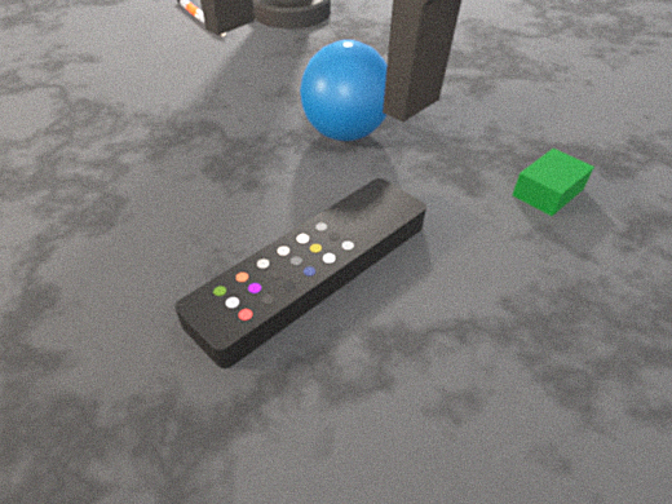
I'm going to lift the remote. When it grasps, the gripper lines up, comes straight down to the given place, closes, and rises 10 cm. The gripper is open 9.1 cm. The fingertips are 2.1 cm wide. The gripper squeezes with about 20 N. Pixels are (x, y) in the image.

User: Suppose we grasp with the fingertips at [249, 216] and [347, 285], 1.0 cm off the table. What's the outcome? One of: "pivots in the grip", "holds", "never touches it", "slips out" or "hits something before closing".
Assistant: holds
